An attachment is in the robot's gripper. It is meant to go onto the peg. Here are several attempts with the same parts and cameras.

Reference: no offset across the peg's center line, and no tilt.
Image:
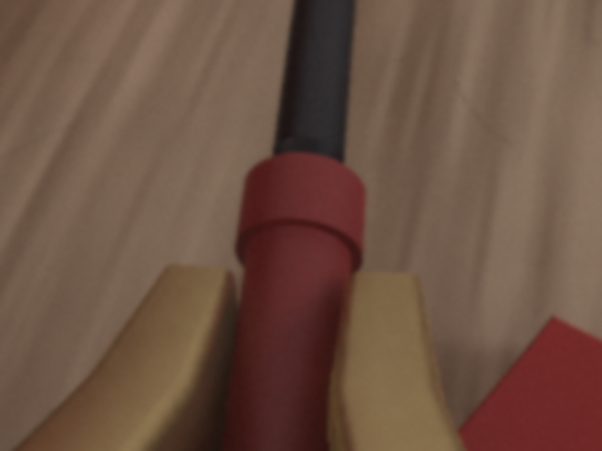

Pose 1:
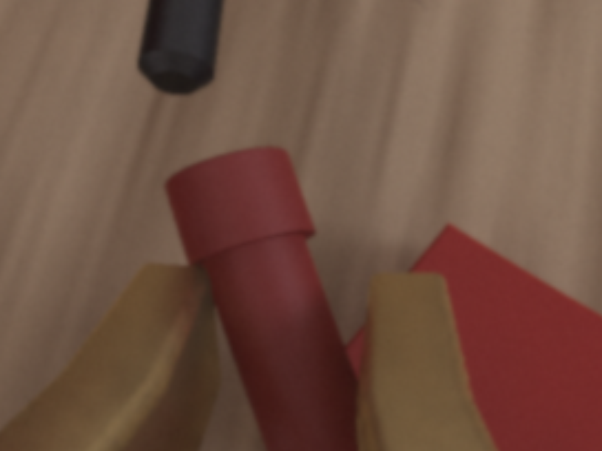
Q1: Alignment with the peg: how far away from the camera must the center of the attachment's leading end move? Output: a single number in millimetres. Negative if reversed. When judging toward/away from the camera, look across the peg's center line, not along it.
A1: -3.9
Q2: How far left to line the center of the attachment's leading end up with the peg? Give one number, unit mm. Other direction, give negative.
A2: 6.2

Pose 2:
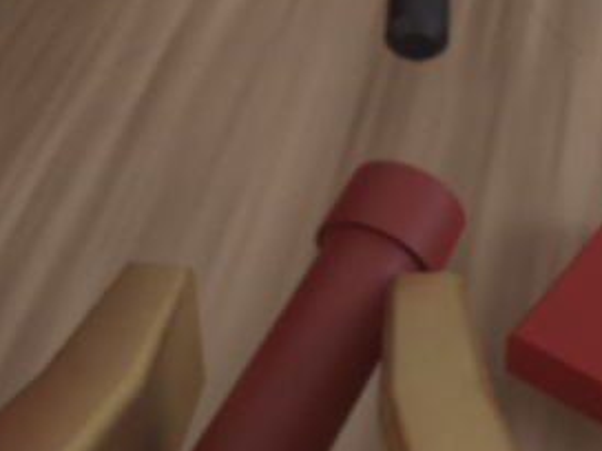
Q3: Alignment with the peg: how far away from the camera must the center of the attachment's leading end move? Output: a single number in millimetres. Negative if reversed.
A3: 0.0
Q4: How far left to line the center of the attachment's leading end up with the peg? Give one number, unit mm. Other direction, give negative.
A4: 0.0

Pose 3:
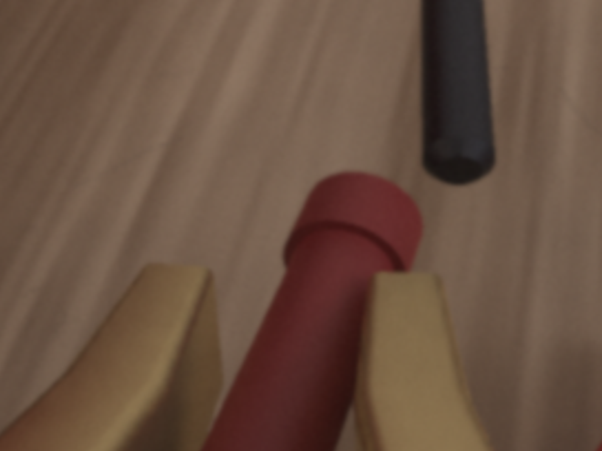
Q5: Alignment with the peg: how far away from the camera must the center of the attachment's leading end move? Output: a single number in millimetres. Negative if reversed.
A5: -5.7
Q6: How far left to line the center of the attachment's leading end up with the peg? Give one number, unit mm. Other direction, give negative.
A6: -10.1

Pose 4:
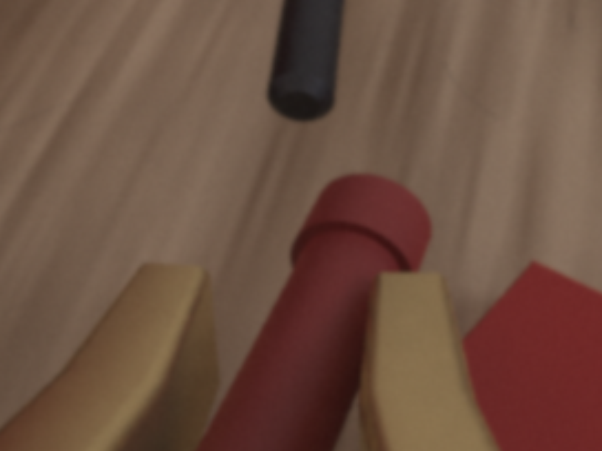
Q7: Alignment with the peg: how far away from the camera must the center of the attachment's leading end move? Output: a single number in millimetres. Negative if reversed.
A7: -3.6
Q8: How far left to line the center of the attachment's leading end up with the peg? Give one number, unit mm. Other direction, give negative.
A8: 9.4
